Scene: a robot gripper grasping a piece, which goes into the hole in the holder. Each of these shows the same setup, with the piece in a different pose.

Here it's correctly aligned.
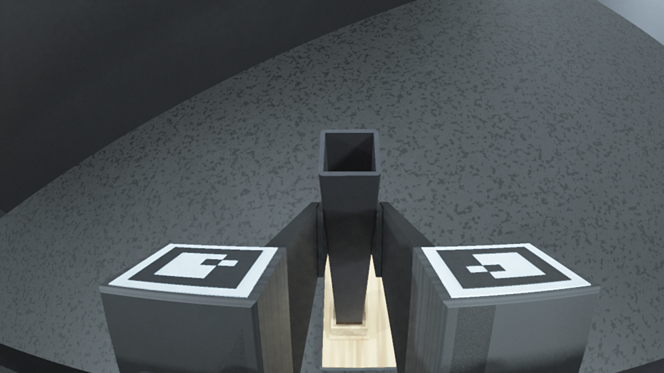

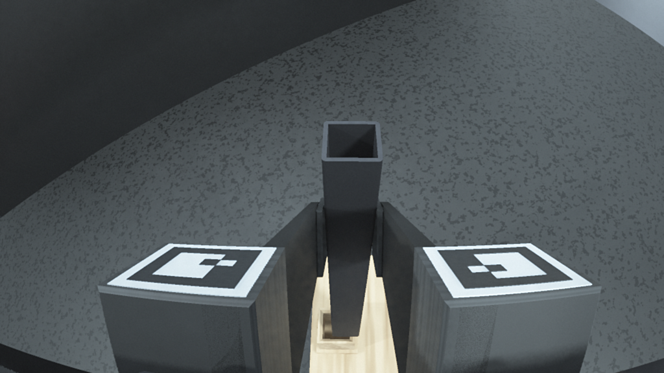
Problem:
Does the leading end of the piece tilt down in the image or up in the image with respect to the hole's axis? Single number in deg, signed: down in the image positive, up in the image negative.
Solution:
5

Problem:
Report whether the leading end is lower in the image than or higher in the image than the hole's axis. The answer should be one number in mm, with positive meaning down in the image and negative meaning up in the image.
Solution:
-0.2
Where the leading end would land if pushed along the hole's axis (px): (345,325)
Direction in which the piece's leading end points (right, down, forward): [0.02, 0.64, 0.77]

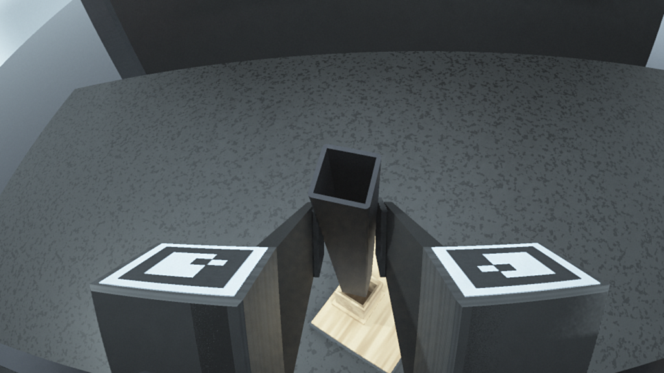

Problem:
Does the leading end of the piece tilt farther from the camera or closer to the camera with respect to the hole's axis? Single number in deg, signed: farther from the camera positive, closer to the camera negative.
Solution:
10

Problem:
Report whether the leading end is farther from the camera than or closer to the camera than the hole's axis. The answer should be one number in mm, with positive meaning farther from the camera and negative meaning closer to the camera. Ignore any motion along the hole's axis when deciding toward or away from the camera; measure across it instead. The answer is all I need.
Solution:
1.0
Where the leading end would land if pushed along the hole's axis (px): (356,285)
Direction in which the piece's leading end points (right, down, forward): [0.08, 0.42, 0.90]

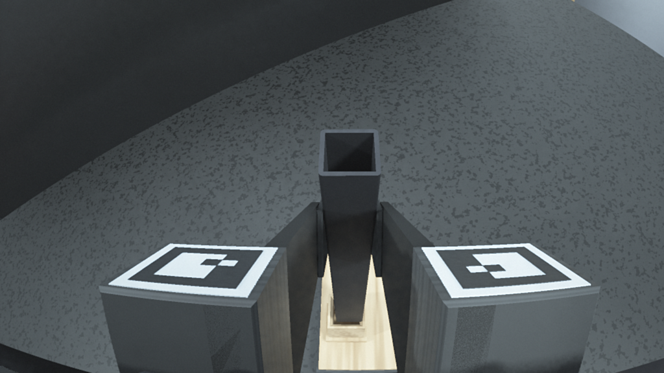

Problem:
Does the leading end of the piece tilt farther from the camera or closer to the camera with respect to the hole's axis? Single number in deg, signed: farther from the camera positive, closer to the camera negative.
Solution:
3

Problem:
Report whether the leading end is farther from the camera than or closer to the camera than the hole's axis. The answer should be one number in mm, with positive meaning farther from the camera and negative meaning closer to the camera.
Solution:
0.7
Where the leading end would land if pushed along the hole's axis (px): (349,309)
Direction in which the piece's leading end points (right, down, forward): [0.04, 0.57, 0.82]

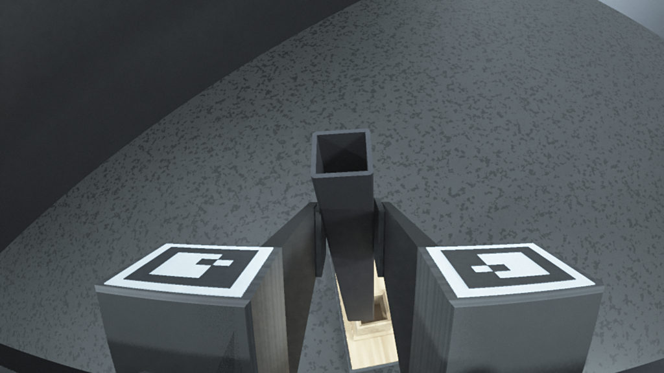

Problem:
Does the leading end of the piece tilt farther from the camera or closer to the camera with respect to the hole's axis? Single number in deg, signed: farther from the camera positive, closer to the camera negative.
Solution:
1

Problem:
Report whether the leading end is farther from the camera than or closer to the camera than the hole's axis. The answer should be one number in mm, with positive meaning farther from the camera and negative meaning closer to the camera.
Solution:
-1.6
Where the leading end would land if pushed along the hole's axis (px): (360,309)
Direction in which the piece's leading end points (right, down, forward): [0.10, 0.56, 0.82]

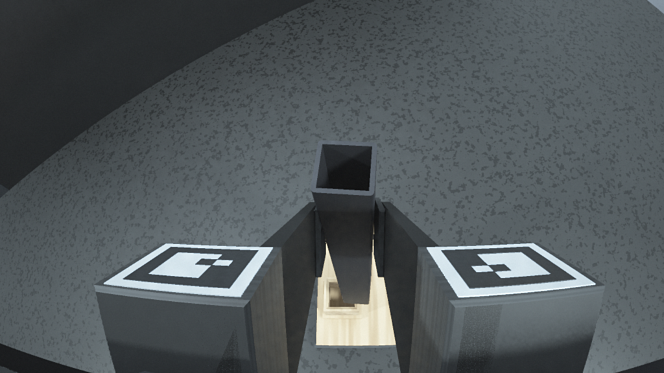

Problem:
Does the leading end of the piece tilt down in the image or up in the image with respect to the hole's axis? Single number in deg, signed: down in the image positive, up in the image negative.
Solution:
2
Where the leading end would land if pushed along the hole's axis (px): (357,293)
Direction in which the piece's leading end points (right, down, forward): [0.08, 0.47, 0.88]

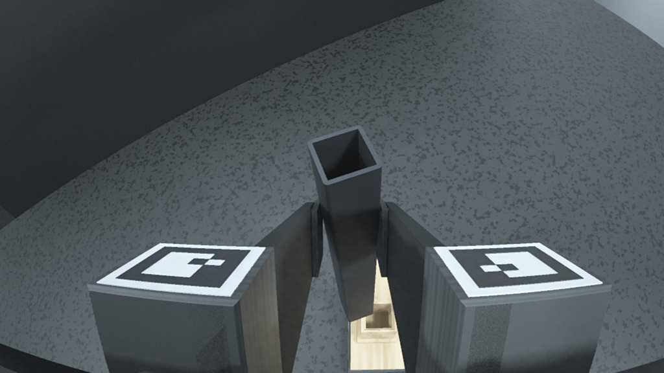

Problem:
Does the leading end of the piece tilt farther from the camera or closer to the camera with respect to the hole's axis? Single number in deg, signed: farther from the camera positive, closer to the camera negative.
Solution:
1
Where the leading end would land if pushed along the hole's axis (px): (356,312)
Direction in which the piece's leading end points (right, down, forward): [0.08, 0.55, 0.83]

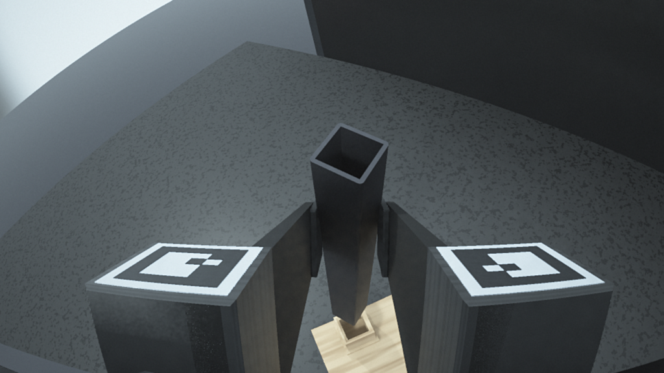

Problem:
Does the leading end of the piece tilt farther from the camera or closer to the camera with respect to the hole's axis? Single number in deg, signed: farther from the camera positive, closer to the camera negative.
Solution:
3

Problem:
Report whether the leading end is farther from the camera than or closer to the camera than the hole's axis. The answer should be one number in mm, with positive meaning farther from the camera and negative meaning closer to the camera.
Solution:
-1.5
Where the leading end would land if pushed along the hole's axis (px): (355,326)
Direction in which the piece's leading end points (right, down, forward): [0.04, 0.57, 0.82]
